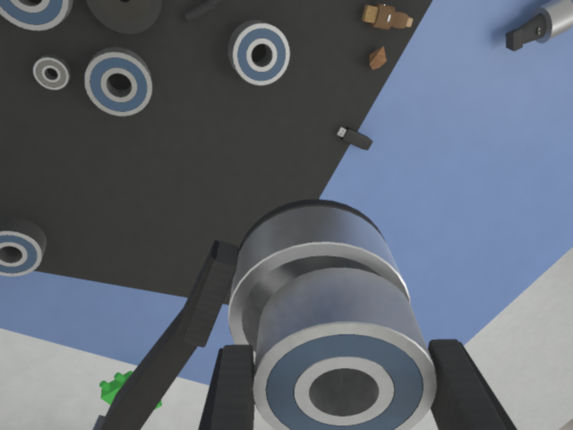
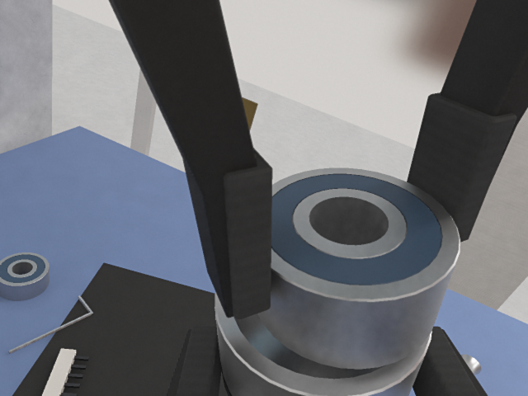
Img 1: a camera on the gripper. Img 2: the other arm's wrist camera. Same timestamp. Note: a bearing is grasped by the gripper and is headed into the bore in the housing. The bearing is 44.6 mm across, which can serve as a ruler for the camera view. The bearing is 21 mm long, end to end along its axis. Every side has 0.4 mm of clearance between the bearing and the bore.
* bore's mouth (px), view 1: (319, 321)
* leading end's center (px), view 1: (336, 331)
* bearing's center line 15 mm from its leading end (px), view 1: (341, 374)
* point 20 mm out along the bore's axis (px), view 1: (327, 377)
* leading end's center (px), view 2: (340, 284)
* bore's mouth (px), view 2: (320, 292)
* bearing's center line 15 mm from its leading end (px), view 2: (345, 238)
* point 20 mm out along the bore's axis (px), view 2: (327, 231)
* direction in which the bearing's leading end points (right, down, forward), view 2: [0.04, 0.82, 0.57]
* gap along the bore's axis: 3 mm
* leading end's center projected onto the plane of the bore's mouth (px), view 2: (339, 291)
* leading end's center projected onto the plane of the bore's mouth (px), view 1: (335, 325)

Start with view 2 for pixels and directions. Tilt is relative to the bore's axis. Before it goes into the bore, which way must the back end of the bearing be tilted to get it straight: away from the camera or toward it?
The back end must be tilted 2° away from the camera.

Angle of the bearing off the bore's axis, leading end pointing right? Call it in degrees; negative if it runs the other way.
2

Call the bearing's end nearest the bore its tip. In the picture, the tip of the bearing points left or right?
right

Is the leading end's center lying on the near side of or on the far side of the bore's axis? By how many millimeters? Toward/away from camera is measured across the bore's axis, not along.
1 mm to the far side

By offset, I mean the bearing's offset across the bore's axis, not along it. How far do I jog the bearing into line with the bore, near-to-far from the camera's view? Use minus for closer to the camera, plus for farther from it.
-1 mm
